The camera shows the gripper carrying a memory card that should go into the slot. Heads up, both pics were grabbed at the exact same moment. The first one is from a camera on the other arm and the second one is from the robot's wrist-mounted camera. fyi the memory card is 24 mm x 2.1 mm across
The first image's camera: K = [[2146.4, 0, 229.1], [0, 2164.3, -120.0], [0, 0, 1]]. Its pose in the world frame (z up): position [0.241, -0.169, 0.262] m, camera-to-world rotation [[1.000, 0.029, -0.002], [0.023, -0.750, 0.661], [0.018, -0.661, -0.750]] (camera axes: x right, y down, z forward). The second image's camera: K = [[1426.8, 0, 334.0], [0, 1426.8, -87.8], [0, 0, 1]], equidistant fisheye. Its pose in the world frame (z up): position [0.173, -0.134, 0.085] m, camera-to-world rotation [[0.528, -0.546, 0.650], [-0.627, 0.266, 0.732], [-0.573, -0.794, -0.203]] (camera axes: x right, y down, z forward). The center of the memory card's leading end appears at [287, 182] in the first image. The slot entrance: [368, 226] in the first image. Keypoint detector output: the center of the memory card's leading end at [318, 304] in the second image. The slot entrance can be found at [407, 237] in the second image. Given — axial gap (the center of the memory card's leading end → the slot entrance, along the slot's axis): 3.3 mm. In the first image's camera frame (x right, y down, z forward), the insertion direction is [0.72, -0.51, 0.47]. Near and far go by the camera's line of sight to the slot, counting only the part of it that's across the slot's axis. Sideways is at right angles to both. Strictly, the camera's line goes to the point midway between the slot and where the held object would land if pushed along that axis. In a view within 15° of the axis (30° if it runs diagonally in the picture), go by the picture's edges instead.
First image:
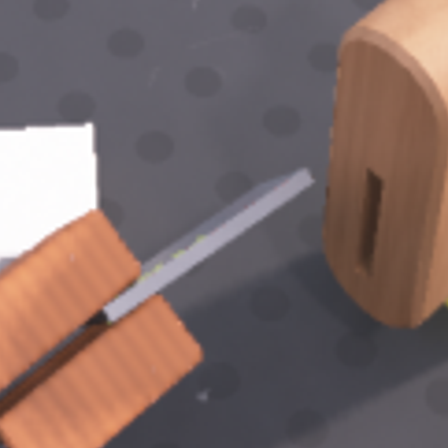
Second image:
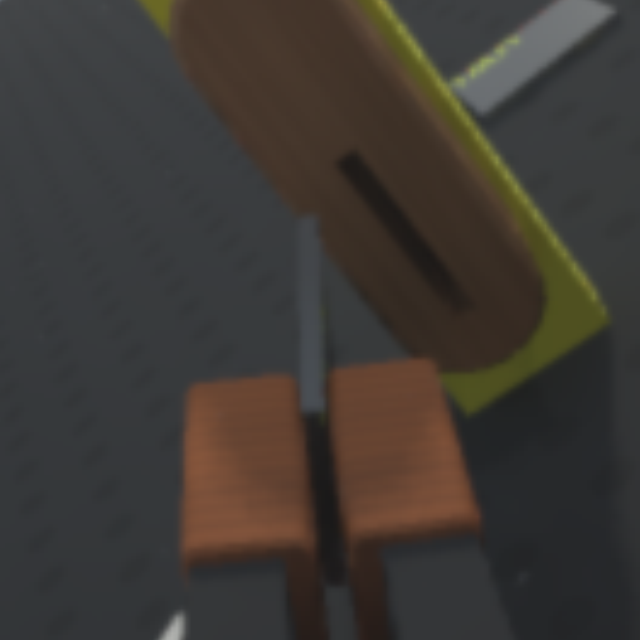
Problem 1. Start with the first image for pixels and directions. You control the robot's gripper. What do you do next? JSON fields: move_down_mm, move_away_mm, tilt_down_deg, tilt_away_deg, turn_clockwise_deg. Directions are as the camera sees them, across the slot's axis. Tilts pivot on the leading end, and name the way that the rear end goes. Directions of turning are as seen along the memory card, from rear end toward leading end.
{"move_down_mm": 11.4, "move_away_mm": -4.0, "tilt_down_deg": 5, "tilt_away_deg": -9, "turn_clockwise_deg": -30}
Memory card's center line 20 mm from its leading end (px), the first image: [165, 266]
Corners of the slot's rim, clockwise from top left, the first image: [367, 167], [383, 180], [370, 282], [355, 269]
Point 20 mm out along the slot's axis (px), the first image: [261, 319]
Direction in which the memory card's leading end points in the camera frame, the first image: [0.81, -0.50, 0.31]
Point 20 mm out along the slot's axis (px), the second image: [431, 318]
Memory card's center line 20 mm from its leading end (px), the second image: [322, 422]
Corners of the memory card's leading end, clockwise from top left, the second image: [298, 216], [318, 214], [337, 384], [319, 385]
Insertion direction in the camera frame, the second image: [-0.08, -0.19, 0.98]
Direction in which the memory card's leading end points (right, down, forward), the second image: [-0.03, -0.36, 0.93]
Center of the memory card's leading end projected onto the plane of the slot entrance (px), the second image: [316, 291]
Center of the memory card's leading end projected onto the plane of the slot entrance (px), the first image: [304, 167]
